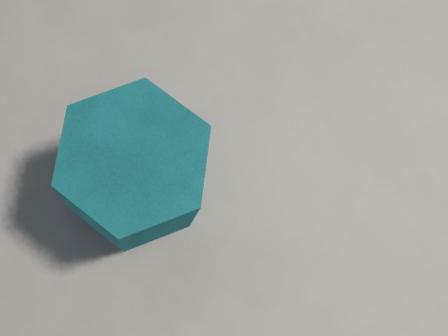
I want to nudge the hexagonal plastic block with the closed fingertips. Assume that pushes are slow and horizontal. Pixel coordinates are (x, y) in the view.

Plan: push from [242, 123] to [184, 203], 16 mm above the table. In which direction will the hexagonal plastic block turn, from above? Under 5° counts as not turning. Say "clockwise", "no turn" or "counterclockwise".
clockwise
